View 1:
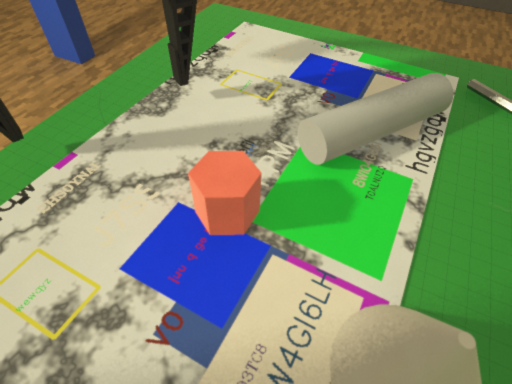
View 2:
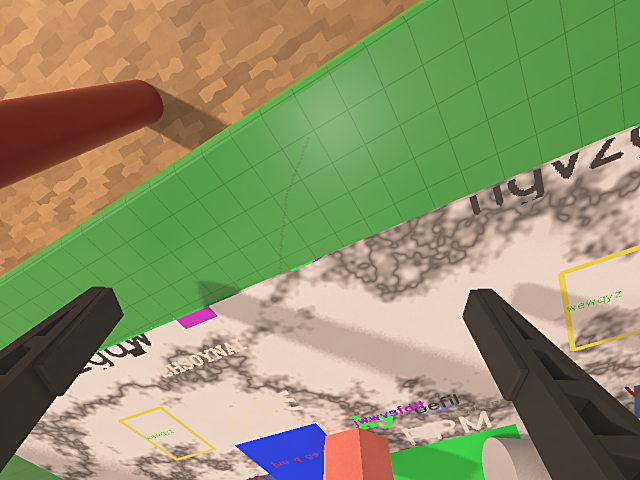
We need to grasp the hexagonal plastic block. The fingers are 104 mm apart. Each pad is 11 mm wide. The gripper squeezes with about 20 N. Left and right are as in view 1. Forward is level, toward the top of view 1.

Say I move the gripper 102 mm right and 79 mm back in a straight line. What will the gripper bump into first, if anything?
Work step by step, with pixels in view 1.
Path of the gripper's tip: (106, 106) to (258, 200)
Height above the table: 14 mm to 14 mm
After 100 mm, a finger hits the plastic rod at (312, 121).
Answer: The plastic rod
